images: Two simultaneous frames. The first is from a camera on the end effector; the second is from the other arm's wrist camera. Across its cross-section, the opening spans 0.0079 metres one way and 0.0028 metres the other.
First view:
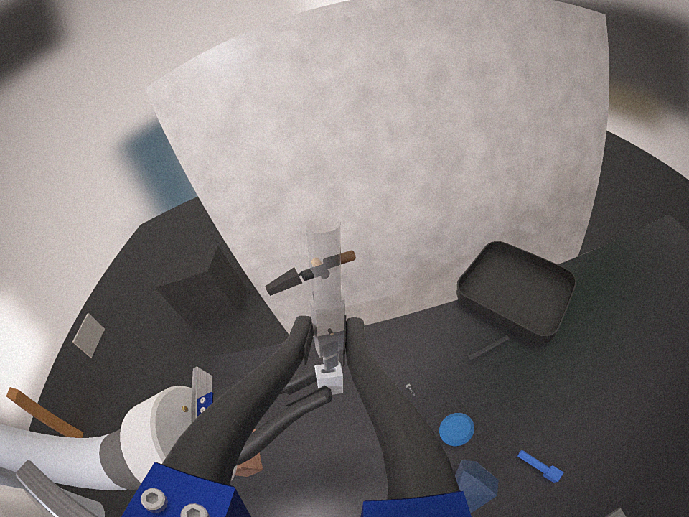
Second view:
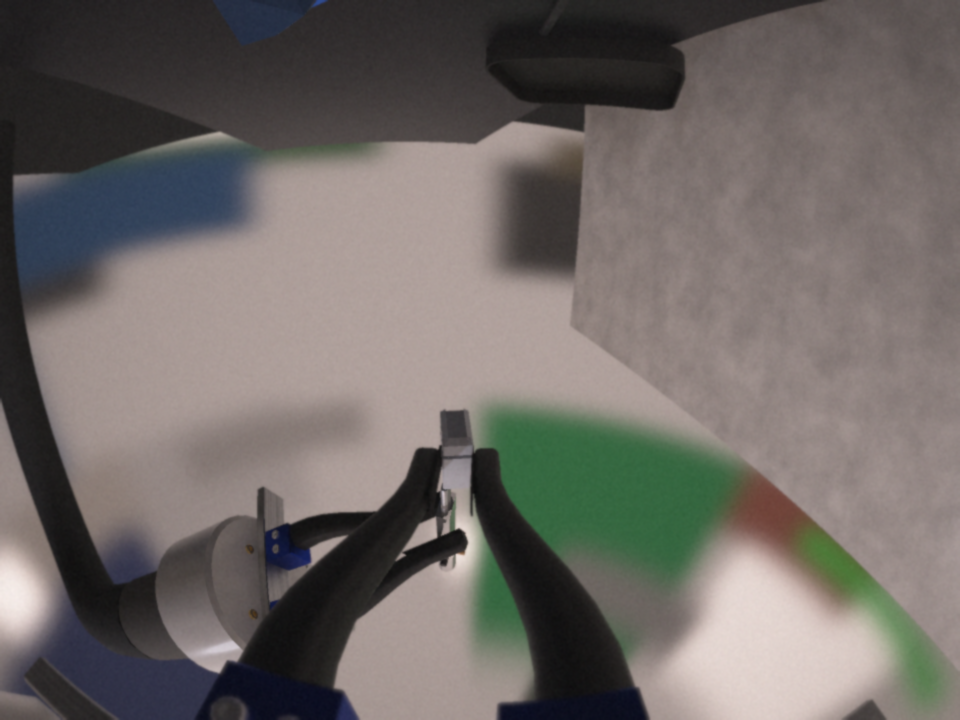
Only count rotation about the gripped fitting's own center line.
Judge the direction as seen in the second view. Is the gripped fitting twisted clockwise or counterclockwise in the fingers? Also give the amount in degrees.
Clockwise, 30 degrees
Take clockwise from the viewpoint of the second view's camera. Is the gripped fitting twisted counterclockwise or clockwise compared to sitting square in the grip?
Clockwise
